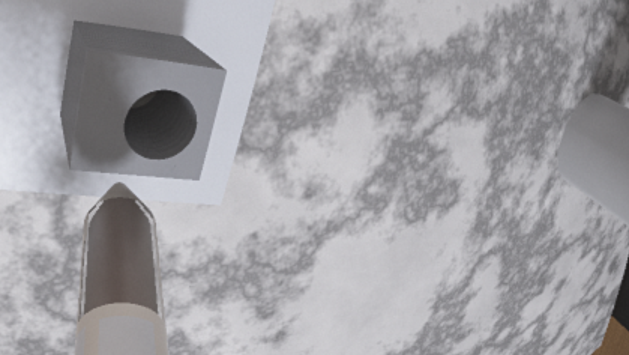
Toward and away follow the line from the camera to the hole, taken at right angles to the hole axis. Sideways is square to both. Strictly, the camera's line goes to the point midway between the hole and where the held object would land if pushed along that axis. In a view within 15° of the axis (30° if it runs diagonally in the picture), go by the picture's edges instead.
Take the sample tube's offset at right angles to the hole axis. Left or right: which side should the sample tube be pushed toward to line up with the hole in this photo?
right
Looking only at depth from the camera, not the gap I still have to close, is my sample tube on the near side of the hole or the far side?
It's on the far side.
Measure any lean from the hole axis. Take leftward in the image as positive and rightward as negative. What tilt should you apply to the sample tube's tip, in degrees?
11°
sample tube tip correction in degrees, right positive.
-11
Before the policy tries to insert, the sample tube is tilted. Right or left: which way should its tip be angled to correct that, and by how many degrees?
Left, 11 degrees
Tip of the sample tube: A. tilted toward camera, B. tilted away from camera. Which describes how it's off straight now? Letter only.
A
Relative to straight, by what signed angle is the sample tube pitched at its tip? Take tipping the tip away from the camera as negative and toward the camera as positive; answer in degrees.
+2°
